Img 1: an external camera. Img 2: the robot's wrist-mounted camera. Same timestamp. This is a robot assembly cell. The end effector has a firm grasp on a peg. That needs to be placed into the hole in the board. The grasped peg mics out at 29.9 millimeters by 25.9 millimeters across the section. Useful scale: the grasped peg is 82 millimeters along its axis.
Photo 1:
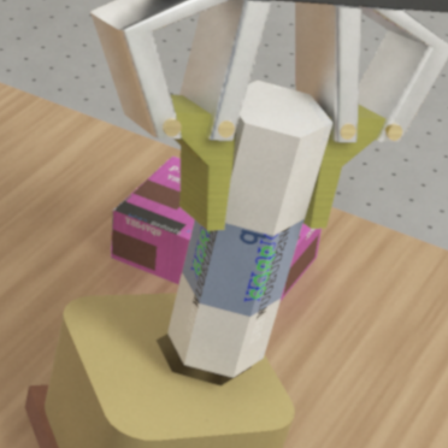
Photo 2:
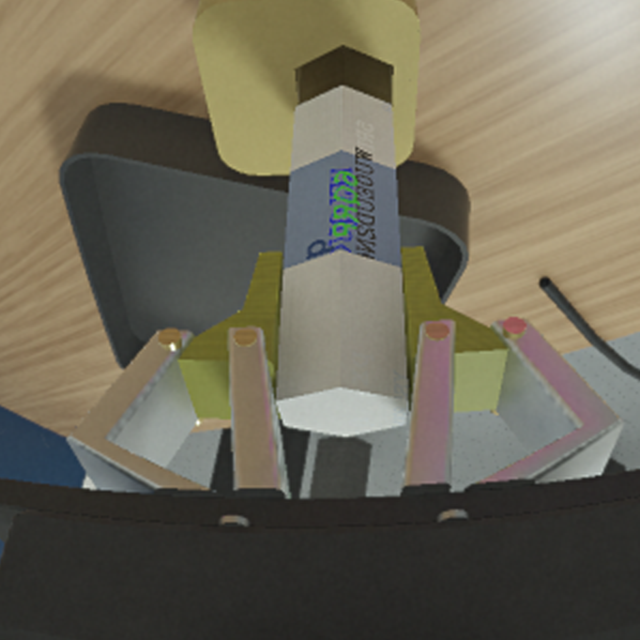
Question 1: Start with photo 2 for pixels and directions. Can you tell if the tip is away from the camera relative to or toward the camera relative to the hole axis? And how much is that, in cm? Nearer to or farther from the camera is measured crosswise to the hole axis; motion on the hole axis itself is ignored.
Away, 0.6 cm

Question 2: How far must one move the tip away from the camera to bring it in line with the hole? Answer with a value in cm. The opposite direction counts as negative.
-0.6

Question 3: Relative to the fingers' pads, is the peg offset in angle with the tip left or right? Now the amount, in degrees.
Right, 1.3 degrees

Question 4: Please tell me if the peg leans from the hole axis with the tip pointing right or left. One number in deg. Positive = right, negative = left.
1.3
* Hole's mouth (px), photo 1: (203, 353)
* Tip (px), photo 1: (215, 345)
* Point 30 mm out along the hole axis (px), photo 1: (226, 275)
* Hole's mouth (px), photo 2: (344, 88)
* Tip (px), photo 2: (344, 125)
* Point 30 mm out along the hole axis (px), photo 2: (347, 170)
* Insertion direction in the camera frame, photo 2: [-0.02, -0.74, 0.67]
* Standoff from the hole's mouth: 0.8 cm
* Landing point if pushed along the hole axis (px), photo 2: (343, 104)
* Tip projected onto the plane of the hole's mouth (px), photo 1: (209, 366)
